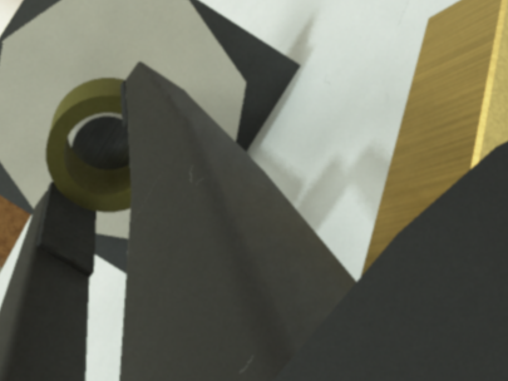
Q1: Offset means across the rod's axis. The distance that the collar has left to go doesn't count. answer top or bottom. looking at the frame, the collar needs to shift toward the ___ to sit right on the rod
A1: bottom
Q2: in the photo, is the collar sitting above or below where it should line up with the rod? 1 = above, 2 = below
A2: 1
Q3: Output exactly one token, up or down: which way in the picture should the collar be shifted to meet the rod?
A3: down
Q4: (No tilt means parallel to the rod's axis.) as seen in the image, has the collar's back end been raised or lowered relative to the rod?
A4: it's been lowered.
